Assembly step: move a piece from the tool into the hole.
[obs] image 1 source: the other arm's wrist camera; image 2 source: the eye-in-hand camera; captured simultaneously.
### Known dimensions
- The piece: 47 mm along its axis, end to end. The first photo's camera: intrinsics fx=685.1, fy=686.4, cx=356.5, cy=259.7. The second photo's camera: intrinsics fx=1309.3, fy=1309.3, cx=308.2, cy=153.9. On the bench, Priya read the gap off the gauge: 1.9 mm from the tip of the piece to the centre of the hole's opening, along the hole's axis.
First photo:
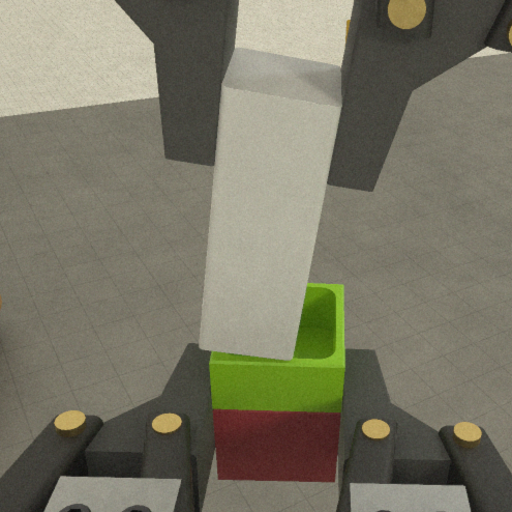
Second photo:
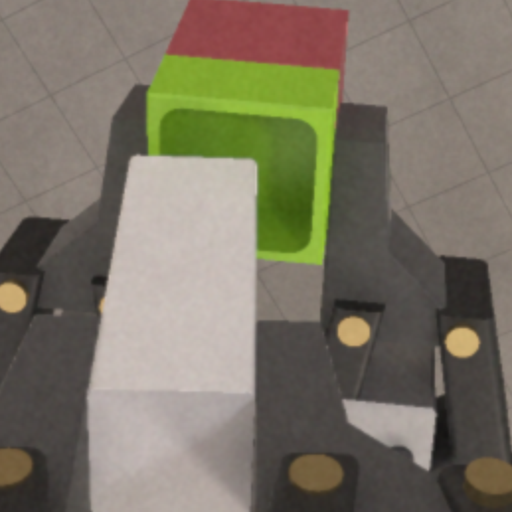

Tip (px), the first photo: (250, 324)
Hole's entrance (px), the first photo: (281, 319)
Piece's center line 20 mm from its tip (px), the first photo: (263, 231)
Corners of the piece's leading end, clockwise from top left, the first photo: (211, 290), (296, 302), (292, 361), (197, 349)
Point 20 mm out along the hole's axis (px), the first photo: (282, 229)
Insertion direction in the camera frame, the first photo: [-0.07, 0.81, 0.59]
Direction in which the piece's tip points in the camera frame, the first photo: [-0.19, 0.80, 0.56]
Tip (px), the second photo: (192, 211)
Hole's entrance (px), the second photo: (236, 182)
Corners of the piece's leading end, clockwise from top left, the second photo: (129, 155), (256, 159), (252, 265), (131, 262)
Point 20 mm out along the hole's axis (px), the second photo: (212, 268)
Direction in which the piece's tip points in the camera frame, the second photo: [-0.03, -0.47, 0.88]
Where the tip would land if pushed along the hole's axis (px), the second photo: (195, 204)
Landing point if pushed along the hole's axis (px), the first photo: (250, 332)

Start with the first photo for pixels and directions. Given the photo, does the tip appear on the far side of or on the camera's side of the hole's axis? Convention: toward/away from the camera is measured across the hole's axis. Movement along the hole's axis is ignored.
Camera's side

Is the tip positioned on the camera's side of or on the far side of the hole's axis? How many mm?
3.4 mm to the camera's side

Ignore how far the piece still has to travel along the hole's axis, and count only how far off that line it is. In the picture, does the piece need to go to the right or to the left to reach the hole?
It needs to go to the right.

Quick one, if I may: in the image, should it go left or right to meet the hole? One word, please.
right

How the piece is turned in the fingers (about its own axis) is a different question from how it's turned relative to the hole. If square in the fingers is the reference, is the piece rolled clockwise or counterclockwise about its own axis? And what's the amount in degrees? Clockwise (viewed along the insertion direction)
0°

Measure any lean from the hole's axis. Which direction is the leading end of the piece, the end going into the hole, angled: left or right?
left

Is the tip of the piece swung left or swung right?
It's swung left.

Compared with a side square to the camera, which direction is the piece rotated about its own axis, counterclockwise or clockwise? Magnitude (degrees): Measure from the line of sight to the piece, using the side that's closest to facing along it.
0°
